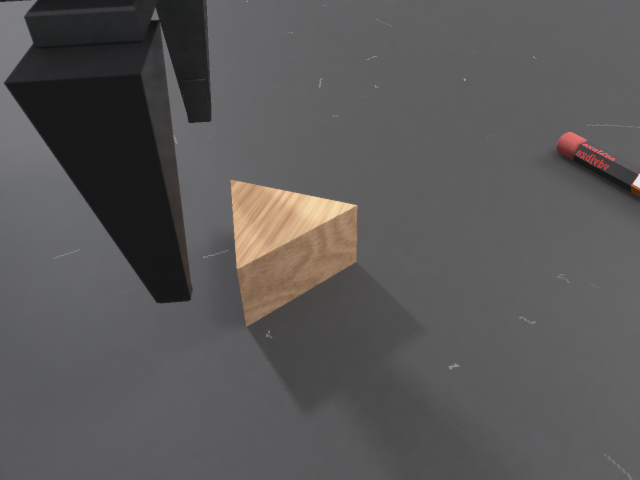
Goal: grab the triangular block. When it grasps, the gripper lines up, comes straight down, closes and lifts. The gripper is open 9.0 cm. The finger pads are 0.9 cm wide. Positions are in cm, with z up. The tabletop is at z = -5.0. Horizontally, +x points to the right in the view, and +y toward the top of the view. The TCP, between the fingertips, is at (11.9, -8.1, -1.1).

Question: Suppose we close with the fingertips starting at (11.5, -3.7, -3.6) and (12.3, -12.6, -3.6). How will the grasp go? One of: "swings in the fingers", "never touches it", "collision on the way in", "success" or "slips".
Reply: never touches it
